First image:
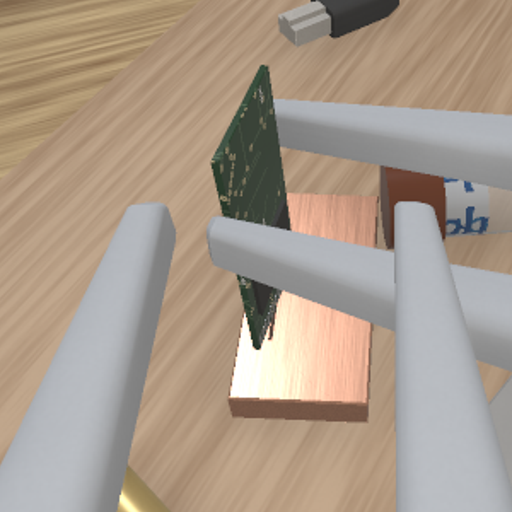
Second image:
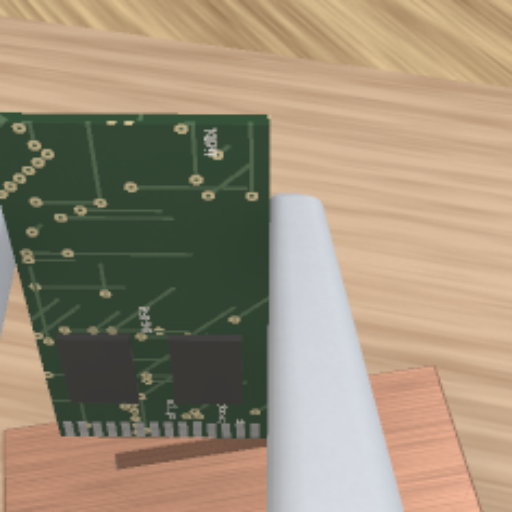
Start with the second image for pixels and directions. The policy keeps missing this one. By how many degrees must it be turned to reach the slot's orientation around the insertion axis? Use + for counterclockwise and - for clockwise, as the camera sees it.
10°
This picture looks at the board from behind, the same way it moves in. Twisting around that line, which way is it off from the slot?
Clockwise.
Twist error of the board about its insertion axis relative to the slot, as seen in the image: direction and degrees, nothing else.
clockwise 10°
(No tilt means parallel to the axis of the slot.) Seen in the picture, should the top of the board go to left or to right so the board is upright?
left
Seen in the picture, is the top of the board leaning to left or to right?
right
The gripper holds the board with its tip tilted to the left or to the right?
The tip is tilted to the left.
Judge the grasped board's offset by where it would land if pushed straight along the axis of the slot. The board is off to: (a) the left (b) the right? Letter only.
a
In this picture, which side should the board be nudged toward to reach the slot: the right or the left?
It should be nudged toward the right.
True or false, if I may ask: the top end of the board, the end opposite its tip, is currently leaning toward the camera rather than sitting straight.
False
